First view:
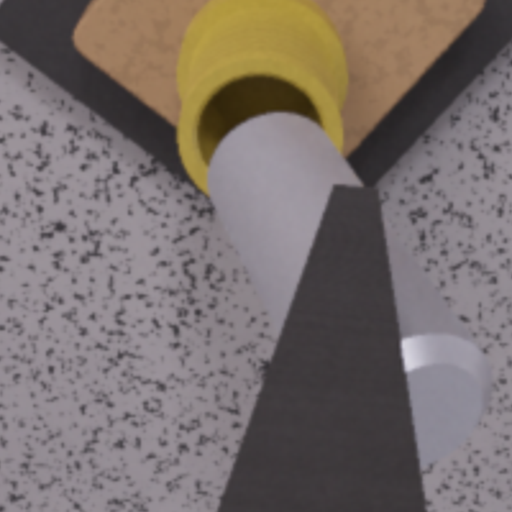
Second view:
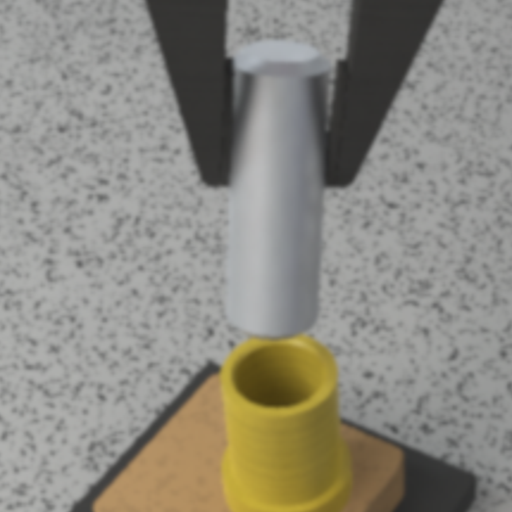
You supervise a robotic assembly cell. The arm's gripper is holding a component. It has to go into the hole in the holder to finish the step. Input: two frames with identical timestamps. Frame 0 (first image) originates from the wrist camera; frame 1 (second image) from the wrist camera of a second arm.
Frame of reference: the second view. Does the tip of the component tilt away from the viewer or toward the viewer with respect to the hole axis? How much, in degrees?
Toward, 17°
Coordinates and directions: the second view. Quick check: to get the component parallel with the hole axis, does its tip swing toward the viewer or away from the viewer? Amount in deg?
Away, 17°
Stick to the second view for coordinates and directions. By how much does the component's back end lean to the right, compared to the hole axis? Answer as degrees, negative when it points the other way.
6
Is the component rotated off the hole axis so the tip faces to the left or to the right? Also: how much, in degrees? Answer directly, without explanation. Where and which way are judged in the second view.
Left, 6°
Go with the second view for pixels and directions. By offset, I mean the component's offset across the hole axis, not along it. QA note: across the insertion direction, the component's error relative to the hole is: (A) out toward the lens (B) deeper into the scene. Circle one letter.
B
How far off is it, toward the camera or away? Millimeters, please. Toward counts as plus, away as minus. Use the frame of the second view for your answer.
-1.0 mm
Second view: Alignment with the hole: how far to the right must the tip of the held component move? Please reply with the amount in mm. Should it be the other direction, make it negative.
0.6
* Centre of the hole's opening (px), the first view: [260, 138]
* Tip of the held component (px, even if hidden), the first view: [268, 166]
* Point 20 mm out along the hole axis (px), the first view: [259, 195]
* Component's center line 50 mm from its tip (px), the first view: [412, 403]
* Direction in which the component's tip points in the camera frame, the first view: [-0.35, -0.55, 0.76]
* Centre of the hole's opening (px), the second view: [279, 372]
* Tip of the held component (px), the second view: [272, 325]
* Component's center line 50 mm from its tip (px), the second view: [281, 64]
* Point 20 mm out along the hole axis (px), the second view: [273, 296]
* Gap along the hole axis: 11.8 mm
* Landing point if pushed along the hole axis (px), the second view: [275, 369]
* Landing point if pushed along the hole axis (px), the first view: [268, 134]
